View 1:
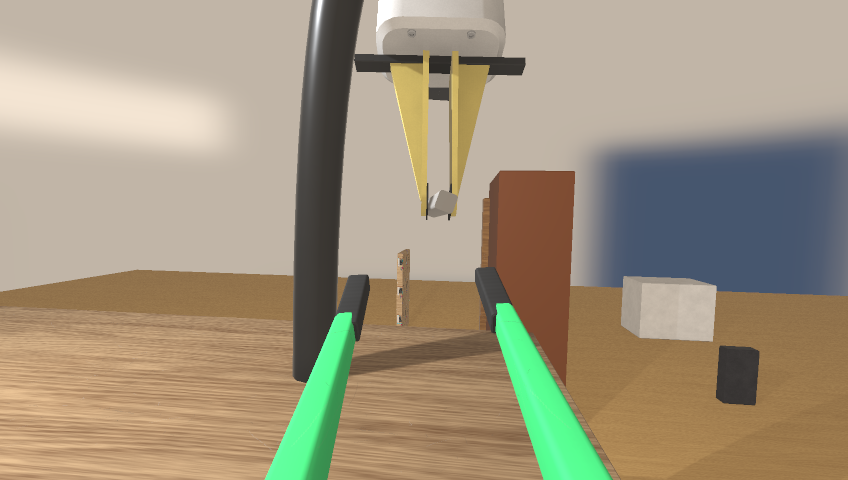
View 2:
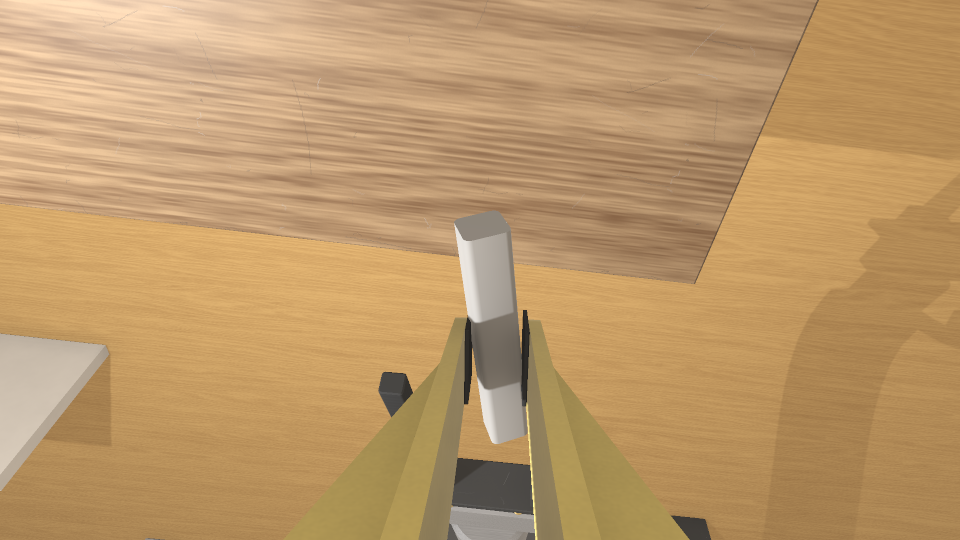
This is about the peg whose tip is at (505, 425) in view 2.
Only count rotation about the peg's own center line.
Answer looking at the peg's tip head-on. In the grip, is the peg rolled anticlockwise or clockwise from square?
Clockwise
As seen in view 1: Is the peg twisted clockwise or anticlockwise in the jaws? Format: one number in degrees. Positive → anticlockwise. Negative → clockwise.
-19
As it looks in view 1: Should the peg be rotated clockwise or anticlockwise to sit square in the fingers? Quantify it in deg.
Anticlockwise, 19 deg
